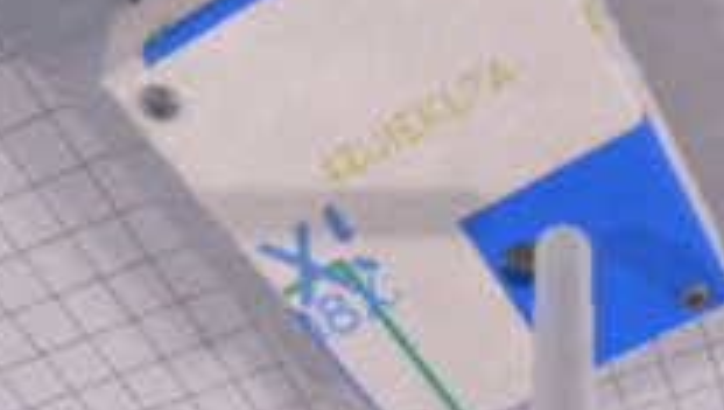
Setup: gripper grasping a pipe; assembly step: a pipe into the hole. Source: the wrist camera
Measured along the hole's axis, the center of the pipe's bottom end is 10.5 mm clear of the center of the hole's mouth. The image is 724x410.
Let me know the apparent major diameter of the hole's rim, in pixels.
55

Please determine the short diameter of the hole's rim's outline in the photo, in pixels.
47

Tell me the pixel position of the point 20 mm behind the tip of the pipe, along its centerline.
(563, 328)

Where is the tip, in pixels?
(563, 250)

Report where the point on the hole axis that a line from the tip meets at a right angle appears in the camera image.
(532, 309)

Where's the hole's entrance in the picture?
(526, 267)

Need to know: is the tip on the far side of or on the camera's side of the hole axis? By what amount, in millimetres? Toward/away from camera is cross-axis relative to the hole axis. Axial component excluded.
9.1 mm to the camera's side

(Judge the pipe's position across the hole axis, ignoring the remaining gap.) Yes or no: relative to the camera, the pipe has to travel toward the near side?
No

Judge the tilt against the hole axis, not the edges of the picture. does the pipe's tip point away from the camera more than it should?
yes

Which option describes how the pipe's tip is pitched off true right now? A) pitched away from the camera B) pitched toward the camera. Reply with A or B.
A

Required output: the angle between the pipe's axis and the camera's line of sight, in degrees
29

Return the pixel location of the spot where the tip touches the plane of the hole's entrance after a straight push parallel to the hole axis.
(556, 208)

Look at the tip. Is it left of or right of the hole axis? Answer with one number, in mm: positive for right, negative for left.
5.6

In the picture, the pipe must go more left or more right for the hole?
More left
